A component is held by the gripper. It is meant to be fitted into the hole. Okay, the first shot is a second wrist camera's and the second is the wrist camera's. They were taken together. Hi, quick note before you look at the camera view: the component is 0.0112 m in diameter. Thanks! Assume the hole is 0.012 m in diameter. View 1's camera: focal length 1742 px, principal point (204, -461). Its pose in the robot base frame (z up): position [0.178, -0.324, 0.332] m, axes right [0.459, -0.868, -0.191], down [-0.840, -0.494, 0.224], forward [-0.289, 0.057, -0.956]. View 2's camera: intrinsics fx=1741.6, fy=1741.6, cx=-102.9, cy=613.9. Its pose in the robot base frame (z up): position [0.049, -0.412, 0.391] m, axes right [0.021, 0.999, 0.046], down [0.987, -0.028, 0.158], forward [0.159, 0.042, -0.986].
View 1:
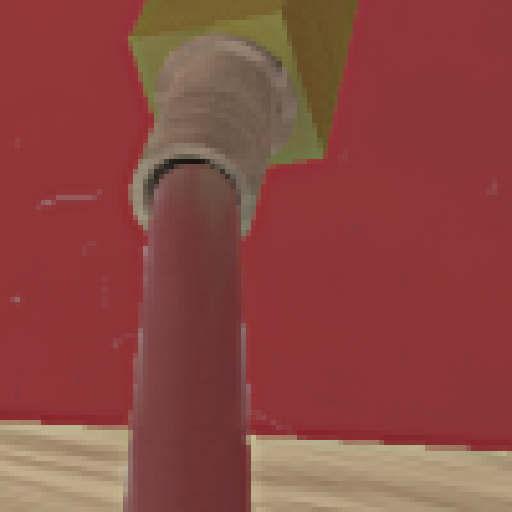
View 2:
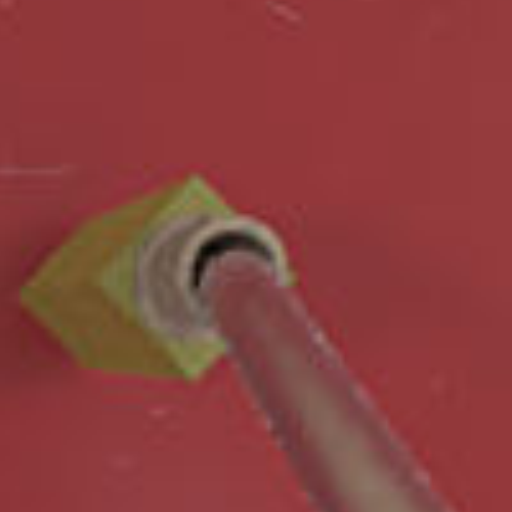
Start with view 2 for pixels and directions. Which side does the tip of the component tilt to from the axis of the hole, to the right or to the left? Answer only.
right
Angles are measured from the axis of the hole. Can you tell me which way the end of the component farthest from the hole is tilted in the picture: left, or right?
Left
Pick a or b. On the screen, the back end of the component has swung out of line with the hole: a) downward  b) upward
a
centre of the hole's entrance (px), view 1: (191, 200)
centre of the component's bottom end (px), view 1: (195, 207)
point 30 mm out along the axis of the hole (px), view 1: (138, 357)
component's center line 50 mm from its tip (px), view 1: (190, 400)
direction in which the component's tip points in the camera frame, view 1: [0.00, 0.01, 1.00]
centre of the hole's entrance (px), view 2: (232, 273)
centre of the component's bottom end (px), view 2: (237, 288)
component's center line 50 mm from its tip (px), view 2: (312, 405)
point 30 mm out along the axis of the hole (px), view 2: (288, 265)
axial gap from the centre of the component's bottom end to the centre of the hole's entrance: 3.9 mm
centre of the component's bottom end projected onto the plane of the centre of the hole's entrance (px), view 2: (230, 288)
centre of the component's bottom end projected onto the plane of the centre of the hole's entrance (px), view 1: (201, 188)
